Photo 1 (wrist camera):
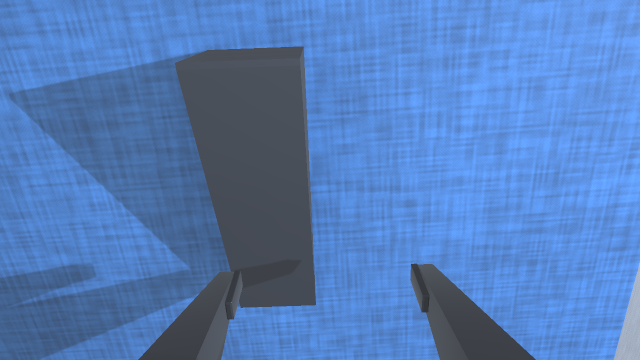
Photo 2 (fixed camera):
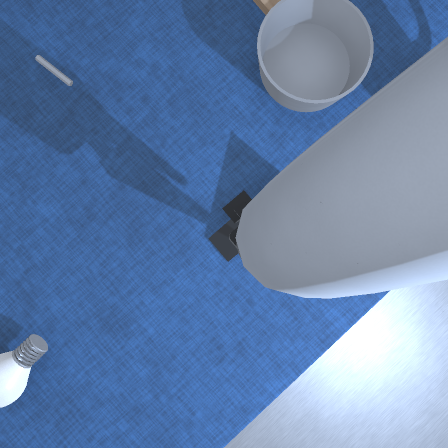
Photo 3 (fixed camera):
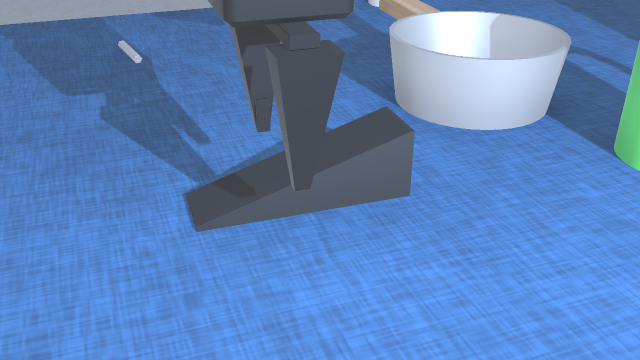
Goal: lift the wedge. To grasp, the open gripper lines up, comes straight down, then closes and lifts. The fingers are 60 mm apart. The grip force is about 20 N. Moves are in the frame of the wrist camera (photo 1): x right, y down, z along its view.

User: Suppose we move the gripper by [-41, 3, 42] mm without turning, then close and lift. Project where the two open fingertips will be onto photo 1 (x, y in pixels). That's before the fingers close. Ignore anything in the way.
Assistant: [170, 262] and [300, 257]

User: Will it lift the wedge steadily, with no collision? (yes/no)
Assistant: no

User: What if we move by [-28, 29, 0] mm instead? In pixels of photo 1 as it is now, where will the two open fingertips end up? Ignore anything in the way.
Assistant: [163, 357] and [331, 351]

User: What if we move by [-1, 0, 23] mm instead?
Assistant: [250, 264] and [395, 258]

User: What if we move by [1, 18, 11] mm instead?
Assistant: [250, 317] and [407, 311]

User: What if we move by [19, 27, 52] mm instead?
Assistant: [301, 308] and [425, 303]

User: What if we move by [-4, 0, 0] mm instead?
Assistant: [231, 277] and [400, 271]
